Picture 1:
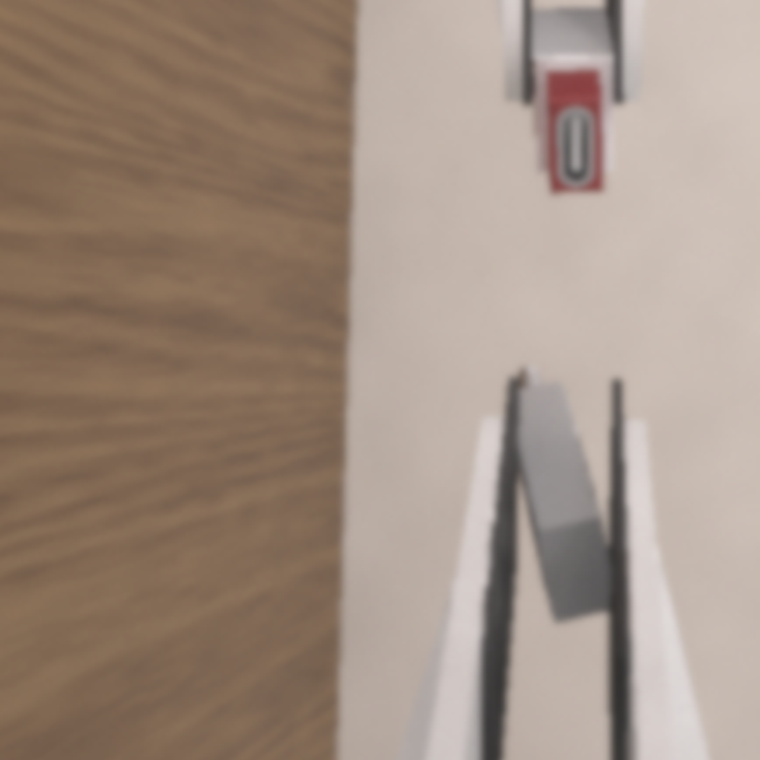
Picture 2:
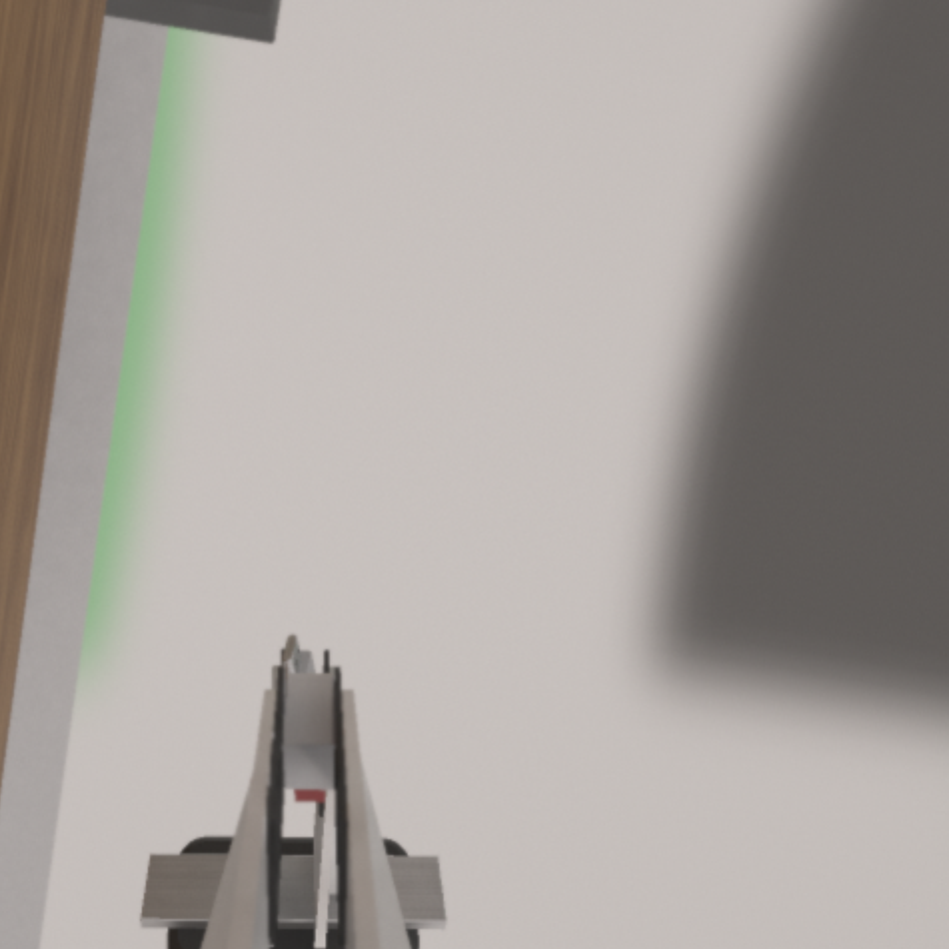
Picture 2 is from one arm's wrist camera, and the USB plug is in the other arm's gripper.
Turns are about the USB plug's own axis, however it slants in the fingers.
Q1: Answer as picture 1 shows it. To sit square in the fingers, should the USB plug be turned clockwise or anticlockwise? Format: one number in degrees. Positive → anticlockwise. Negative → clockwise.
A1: -9
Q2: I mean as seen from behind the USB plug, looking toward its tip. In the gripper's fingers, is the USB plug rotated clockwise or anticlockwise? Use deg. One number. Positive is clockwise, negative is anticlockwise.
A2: -9
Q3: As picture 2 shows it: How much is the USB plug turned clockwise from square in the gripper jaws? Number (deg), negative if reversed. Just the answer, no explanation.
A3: 9
